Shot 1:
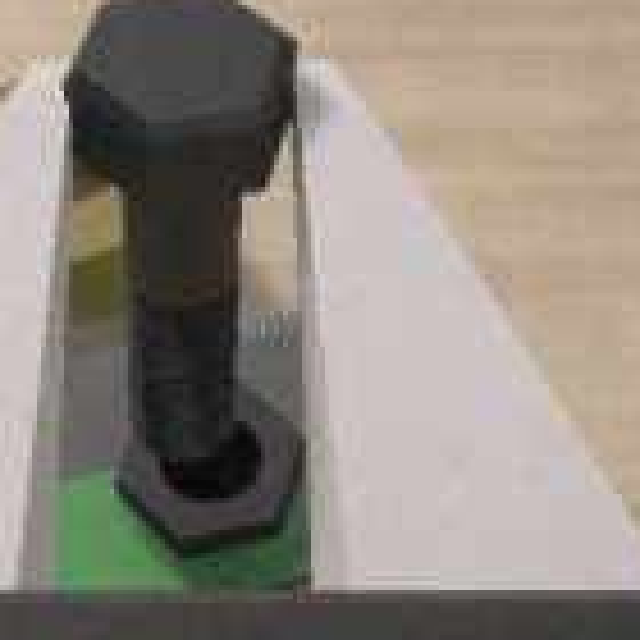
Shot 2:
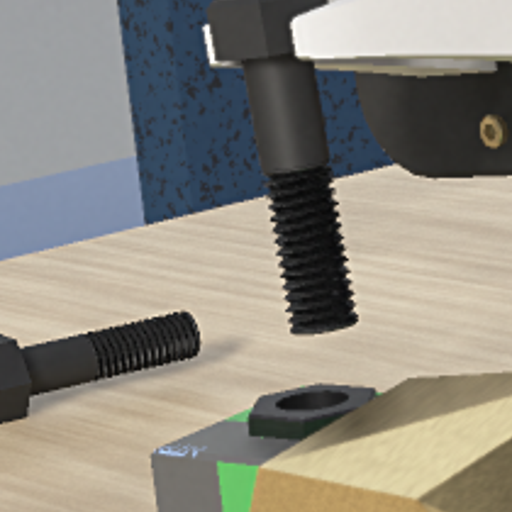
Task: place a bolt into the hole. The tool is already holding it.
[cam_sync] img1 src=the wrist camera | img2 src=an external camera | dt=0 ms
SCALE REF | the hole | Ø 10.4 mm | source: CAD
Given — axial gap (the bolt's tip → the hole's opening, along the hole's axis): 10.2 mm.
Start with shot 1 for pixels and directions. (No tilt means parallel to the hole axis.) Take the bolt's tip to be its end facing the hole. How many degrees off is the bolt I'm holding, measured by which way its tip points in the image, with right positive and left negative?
-5.5°
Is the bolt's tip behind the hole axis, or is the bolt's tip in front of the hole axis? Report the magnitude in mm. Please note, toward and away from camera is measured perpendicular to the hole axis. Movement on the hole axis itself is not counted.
1.9 mm in front
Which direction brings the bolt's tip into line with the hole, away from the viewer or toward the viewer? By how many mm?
1.9 mm away
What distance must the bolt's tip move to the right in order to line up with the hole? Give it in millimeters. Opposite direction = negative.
+2.1
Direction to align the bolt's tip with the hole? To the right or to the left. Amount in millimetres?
2.1 mm right
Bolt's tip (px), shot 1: x=182, y=417
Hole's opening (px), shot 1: x=210, y=456
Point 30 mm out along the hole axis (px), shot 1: x=181, y=264
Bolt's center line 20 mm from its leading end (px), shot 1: x=182, y=282
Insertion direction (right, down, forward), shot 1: [0.10, 0.73, 0.68]
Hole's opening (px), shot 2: x=312, y=400
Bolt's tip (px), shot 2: x=324, y=327
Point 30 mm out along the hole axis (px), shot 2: x=288, y=190
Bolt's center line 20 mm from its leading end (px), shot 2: x=299, y=186
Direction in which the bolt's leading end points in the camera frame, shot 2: [0.16, 0.97, 0.18]
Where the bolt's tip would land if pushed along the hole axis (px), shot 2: x=332, y=398
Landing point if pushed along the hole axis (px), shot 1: x=192, y=477
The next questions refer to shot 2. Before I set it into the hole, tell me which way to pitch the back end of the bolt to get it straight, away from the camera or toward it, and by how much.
Toward the camera by 4.2°
